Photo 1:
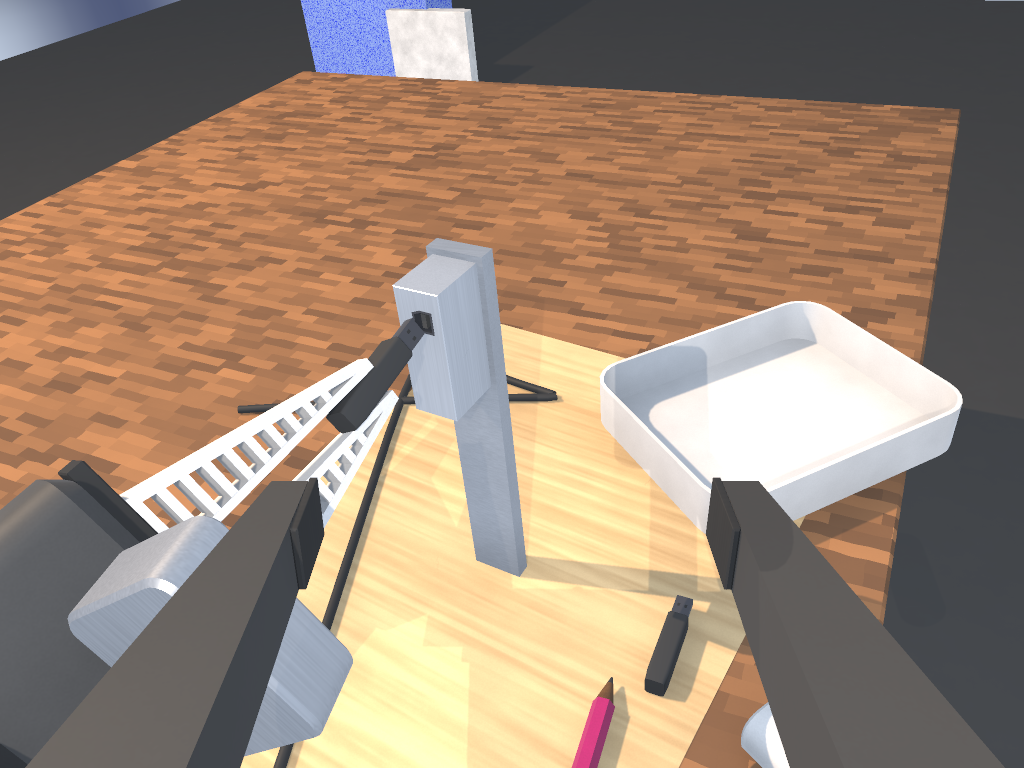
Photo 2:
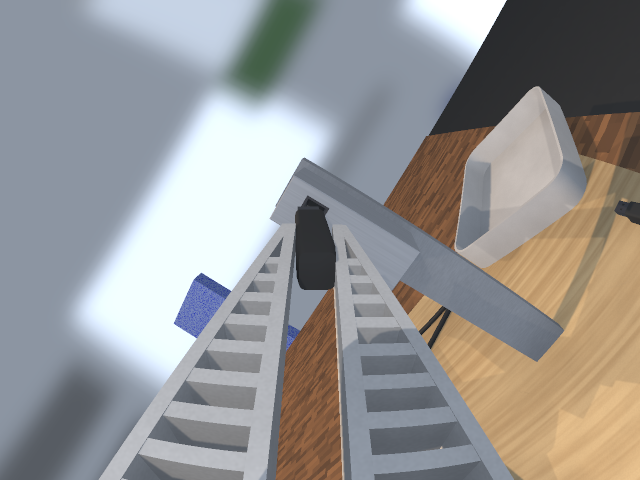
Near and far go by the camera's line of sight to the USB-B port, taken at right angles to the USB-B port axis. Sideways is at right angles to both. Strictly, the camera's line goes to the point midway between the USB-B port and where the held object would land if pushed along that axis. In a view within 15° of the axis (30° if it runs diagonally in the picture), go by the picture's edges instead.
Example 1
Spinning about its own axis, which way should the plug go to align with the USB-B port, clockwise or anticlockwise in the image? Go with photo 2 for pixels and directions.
It should go clockwise.
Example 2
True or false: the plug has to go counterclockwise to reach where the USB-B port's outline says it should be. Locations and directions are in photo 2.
False.
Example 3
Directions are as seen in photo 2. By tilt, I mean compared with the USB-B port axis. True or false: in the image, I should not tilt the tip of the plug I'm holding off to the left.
True
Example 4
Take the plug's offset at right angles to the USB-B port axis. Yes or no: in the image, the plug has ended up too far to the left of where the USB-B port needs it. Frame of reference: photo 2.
Yes
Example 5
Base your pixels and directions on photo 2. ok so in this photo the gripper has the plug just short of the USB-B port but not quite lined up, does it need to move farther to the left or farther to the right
farther to the right
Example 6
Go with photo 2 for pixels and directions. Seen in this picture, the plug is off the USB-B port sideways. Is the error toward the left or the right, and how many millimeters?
Toward the left, 0.9 mm
